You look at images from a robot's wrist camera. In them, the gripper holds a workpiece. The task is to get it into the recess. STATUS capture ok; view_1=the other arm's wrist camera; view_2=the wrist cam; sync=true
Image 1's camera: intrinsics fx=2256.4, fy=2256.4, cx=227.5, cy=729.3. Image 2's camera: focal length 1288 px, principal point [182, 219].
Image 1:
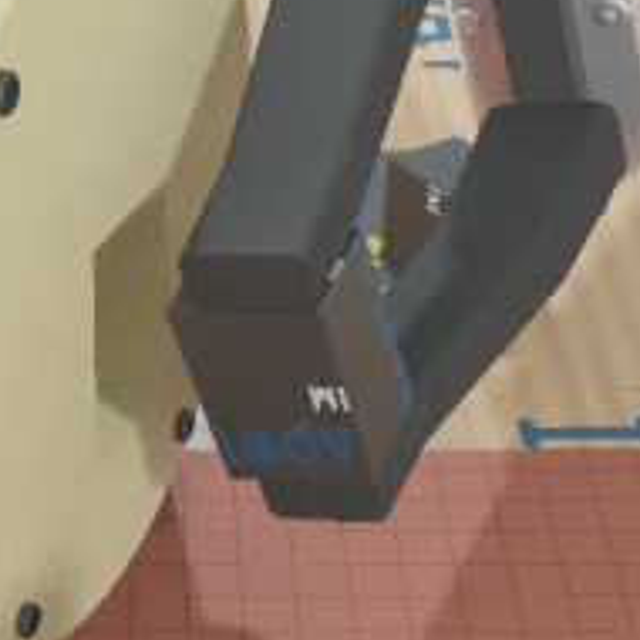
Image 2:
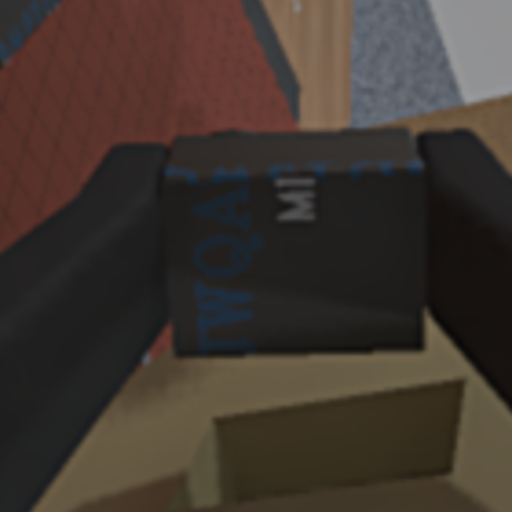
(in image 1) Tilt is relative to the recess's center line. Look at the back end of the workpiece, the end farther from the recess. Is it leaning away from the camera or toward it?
Toward it
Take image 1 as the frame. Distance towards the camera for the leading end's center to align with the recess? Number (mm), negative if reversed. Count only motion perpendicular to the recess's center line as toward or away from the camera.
-3.2
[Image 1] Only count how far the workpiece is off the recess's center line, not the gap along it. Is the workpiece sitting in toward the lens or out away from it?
in
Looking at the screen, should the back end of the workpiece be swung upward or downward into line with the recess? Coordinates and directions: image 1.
downward
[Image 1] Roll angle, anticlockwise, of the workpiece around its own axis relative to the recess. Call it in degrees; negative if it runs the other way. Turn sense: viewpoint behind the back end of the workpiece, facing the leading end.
11.6
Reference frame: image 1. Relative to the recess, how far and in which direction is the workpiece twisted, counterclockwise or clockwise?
It's twisted 11.6° counterclockwise.
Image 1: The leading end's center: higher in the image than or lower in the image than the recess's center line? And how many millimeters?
Lower, 1.2 mm
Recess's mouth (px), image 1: [130, 326]
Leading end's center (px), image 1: [218, 356]
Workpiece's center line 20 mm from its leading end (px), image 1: [345, 357]
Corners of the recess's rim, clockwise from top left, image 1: [164, 176], [163, 392], [97, 473], [92, 251]
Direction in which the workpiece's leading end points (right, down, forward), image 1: [-0.89, -0.08, 0.44]
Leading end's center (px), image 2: [297, 326]
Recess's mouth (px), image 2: [320, 442]
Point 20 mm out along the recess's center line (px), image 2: [276, 306]
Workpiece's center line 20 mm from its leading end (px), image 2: [292, 179]
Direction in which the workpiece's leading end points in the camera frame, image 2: [0.07, 0.94, 0.35]
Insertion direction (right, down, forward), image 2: [0.31, 0.91, 0.28]
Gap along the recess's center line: 15.4 mm
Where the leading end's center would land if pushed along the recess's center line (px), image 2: [330, 429]
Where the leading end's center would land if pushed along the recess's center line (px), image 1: [120, 332]
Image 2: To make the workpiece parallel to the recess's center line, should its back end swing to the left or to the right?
Left
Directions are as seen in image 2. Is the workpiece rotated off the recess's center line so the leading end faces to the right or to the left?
Left
